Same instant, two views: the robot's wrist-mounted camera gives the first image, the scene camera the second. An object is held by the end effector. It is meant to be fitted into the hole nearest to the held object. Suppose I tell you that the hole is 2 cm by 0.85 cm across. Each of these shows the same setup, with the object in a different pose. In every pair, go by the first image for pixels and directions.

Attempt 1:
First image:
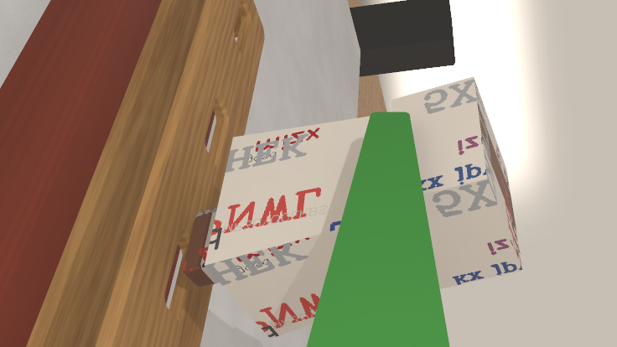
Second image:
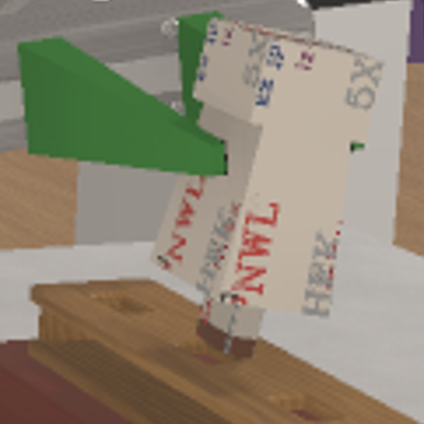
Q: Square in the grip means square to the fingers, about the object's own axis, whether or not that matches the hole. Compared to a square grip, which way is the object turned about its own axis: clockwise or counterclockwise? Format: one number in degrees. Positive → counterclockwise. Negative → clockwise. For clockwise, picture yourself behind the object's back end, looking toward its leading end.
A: 0
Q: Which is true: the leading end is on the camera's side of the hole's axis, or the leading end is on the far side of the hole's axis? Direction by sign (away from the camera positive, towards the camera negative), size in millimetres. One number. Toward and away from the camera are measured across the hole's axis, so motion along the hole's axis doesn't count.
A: 3.6
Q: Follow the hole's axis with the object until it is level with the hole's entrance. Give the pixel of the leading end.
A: (186, 250)
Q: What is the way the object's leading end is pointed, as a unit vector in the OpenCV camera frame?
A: [-0.95, 0.24, 0.21]
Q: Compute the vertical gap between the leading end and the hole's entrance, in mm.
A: 2.8

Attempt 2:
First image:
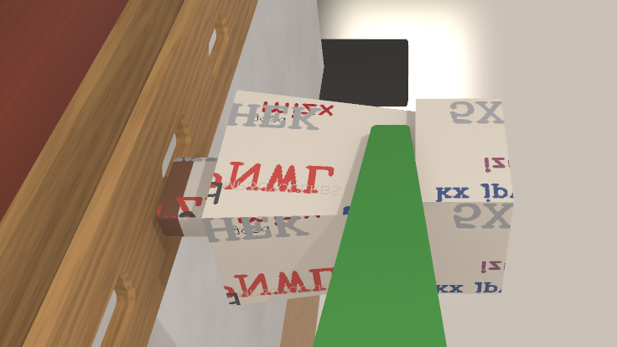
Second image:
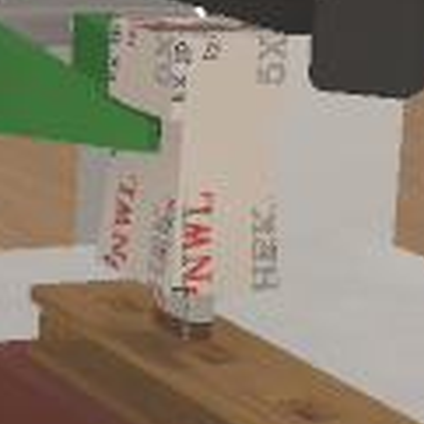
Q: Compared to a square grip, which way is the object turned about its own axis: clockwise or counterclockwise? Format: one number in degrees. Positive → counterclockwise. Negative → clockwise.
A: 0
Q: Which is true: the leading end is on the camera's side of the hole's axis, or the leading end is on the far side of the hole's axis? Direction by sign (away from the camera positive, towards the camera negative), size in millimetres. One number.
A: -9.9
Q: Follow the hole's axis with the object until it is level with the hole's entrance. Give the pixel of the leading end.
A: (163, 196)
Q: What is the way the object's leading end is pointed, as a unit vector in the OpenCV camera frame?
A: [-1.00, 0.00, 0.00]
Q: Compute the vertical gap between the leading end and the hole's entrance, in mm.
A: 1.4
